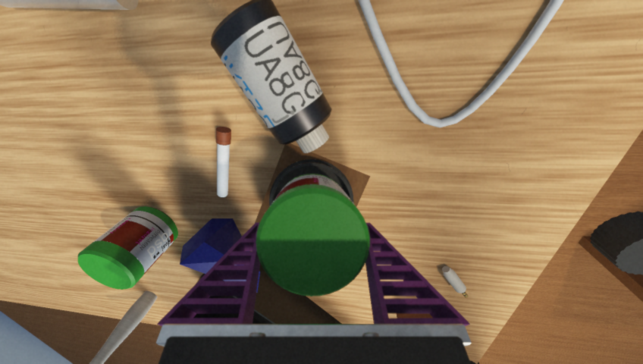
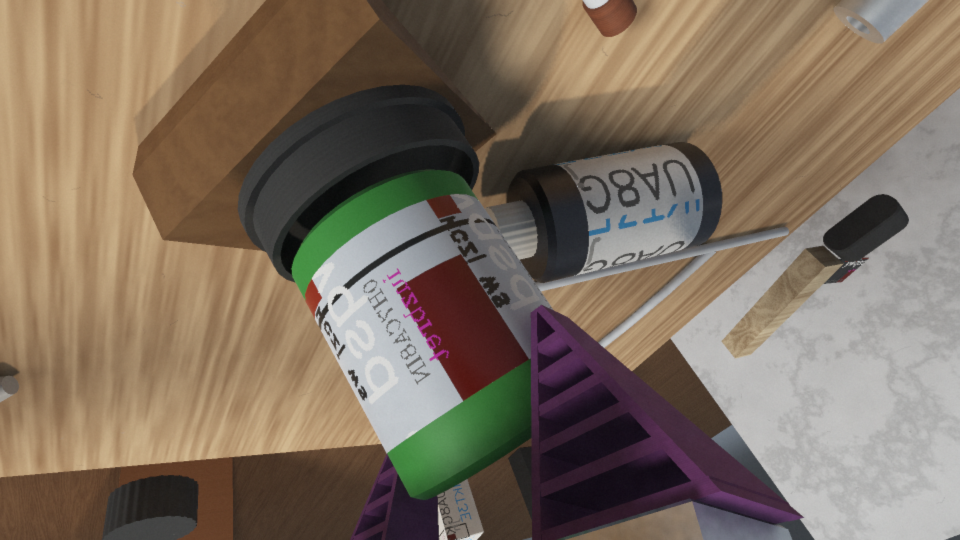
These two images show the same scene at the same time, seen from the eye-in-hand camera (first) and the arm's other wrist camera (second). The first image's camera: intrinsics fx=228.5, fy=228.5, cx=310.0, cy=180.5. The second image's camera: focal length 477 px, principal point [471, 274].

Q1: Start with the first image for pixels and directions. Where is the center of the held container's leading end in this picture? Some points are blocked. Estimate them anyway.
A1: [312, 209]

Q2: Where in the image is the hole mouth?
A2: [311, 205]

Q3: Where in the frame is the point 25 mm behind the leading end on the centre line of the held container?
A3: [312, 220]

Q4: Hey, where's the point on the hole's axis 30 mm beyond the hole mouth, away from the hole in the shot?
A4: [311, 217]

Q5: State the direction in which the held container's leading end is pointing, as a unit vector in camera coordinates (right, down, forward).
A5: [0.00, -0.14, 0.99]

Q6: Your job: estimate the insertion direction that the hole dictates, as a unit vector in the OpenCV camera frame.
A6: [0.00, -0.14, 0.99]

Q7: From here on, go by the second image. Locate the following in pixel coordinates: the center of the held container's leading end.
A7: [381, 229]

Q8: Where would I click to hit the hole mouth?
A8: [384, 220]

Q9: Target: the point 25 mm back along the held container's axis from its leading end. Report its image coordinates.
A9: [430, 309]

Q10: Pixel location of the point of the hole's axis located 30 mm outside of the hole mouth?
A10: [441, 314]

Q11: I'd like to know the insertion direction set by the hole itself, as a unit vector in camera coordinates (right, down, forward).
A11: [-0.53, -0.82, 0.24]

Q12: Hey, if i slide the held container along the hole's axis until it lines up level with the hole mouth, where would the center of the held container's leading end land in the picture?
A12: [377, 221]

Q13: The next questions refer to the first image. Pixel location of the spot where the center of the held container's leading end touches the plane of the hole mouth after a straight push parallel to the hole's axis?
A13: [312, 208]

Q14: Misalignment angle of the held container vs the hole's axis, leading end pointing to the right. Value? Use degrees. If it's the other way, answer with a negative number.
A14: 0.1

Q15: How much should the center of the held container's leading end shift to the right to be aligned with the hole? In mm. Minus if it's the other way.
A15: 0

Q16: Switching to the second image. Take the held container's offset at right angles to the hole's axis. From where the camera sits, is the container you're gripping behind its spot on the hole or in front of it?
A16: In front
